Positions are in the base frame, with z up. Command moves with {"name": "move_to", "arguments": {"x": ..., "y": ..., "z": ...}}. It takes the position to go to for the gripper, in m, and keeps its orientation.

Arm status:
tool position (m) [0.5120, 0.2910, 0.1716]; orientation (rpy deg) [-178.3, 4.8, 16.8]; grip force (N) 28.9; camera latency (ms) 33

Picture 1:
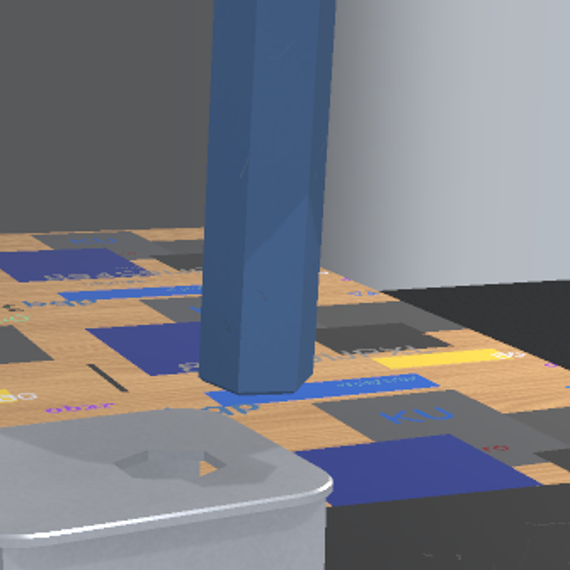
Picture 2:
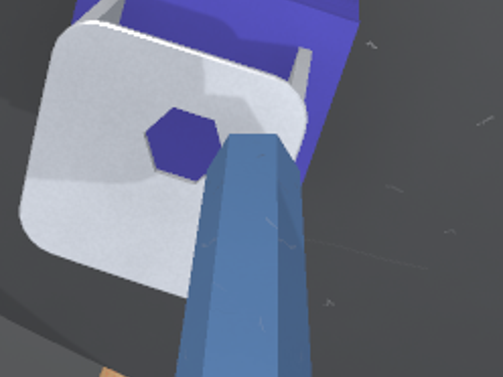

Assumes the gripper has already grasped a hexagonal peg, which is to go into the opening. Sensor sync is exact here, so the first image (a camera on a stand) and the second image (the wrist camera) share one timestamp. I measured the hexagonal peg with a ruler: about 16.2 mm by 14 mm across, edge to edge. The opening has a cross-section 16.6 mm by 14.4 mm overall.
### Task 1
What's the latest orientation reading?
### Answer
[-178.3, 4.8, 16.8]

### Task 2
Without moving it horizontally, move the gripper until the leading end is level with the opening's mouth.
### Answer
{"name": "move_to", "arguments": {"x": 0.5120, "y": 0.2910, "z": 0.1565}}
